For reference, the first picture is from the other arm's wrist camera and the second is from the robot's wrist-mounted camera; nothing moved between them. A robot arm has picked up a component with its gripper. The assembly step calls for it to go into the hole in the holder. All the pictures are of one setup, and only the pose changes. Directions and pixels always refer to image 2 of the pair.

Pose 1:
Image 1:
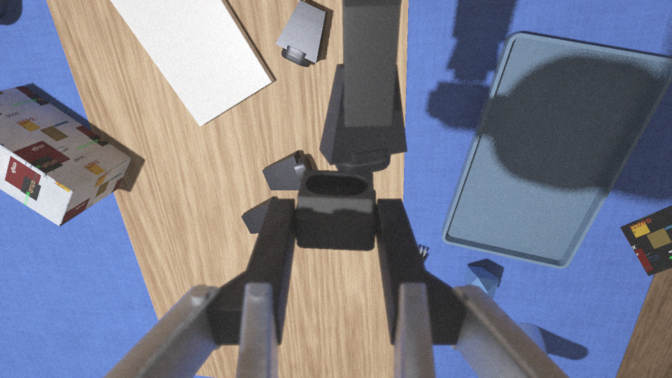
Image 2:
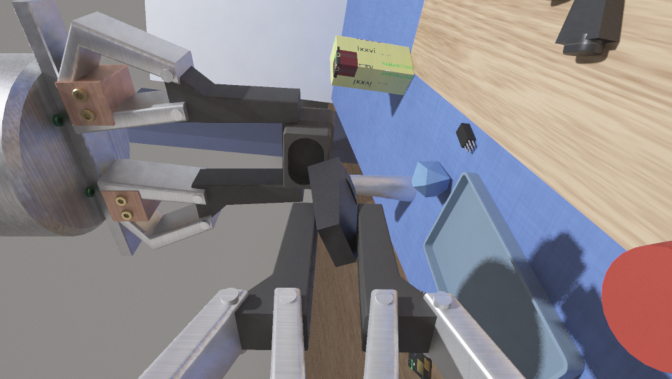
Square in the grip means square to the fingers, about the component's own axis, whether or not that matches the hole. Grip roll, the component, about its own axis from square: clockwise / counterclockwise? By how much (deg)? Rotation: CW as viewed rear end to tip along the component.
20° counterclockwise

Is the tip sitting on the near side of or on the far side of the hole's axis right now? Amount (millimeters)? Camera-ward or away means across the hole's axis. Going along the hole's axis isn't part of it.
8.8 mm to the far side

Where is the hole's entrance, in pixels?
(305, 162)

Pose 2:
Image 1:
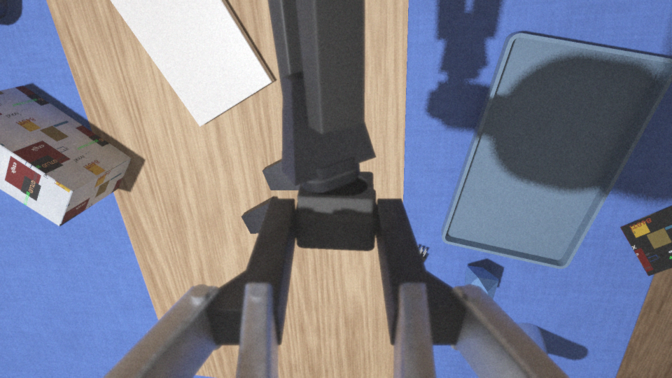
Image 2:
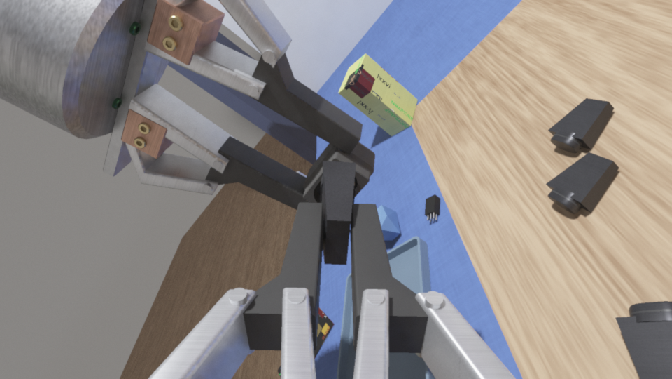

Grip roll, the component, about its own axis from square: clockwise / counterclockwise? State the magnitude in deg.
3° clockwise

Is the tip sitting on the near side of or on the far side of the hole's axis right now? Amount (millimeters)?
1.8 mm to the near side

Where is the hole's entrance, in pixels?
(335, 189)

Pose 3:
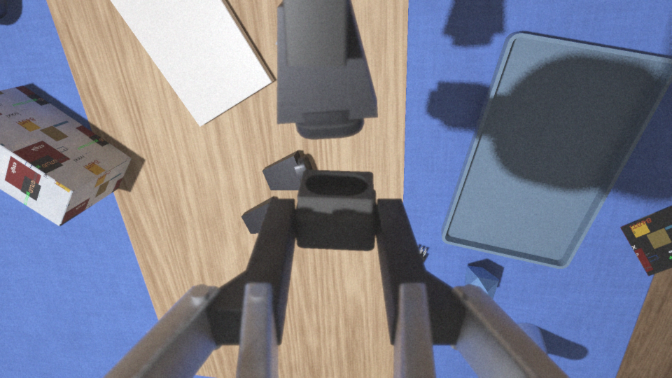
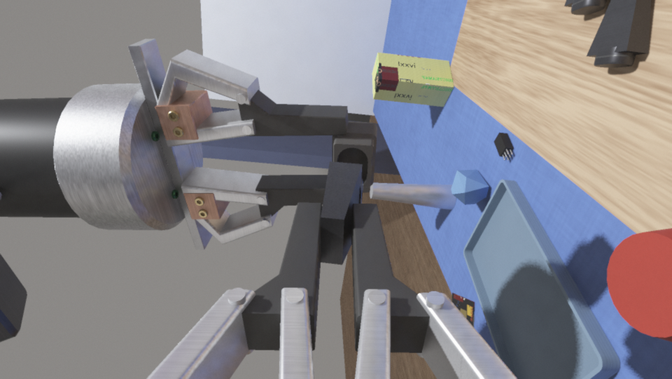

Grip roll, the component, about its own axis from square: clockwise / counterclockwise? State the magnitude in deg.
1° clockwise

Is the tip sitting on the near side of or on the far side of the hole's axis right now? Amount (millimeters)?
1.9 mm to the near side

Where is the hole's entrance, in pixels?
(352, 169)

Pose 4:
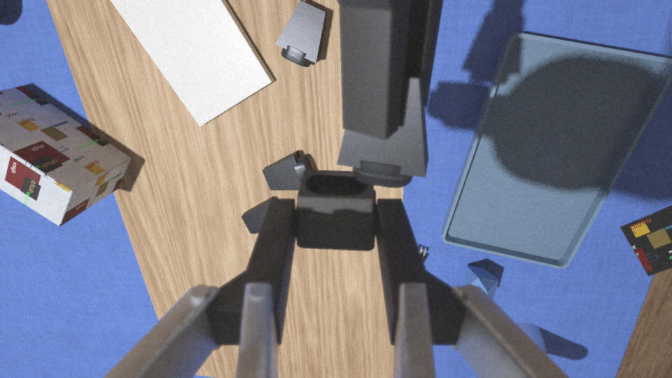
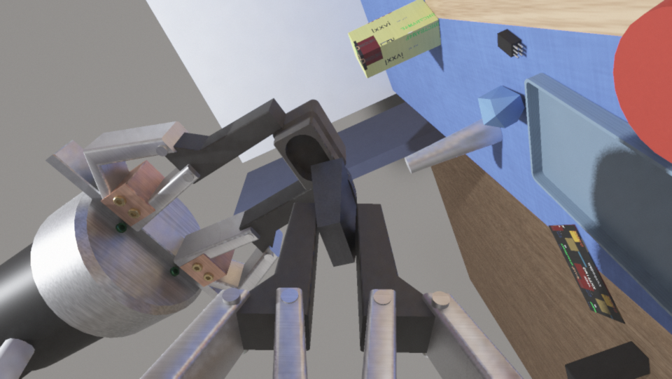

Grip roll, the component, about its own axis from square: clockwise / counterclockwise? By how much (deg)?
17° counterclockwise

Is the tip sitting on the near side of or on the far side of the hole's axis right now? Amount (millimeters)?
11.2 mm to the far side

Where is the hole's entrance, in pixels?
(308, 158)

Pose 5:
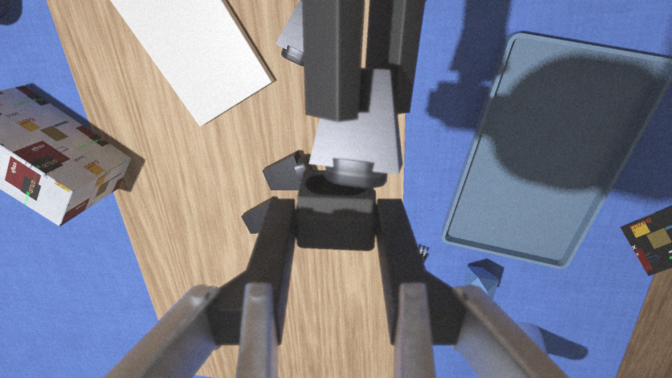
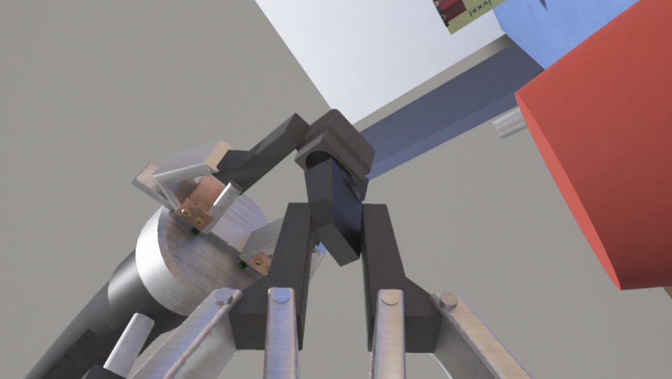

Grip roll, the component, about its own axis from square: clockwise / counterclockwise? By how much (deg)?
31° counterclockwise

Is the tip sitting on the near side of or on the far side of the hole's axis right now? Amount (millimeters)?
3.9 mm to the far side

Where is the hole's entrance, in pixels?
(328, 171)
